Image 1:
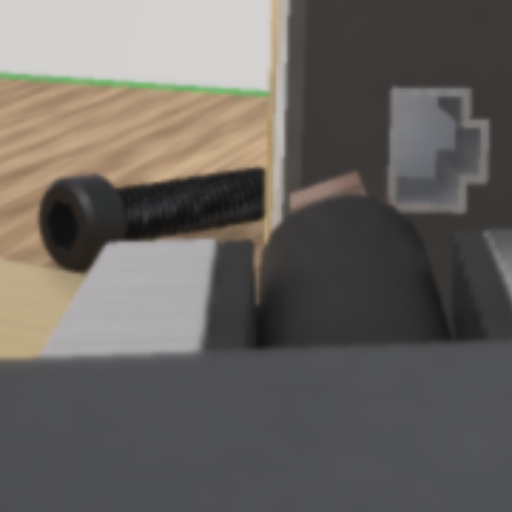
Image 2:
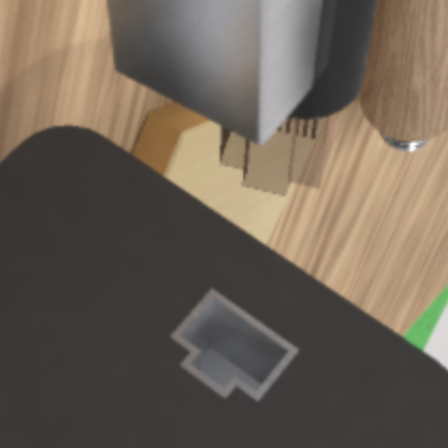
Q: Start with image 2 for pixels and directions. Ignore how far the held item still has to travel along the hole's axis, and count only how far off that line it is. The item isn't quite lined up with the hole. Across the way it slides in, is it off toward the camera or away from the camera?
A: away

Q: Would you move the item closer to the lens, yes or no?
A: Yes

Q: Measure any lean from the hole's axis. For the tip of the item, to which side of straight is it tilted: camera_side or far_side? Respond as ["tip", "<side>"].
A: ["tip", "camera_side"]

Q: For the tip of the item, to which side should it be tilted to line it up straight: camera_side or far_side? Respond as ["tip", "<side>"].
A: ["tip", "far_side"]

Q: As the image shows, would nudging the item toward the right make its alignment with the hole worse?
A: Yes

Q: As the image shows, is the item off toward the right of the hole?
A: Yes

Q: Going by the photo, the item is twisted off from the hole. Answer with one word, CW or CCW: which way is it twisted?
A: CCW

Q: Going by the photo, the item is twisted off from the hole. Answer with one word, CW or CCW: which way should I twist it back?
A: CW

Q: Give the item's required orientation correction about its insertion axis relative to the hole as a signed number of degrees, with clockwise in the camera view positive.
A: 21°
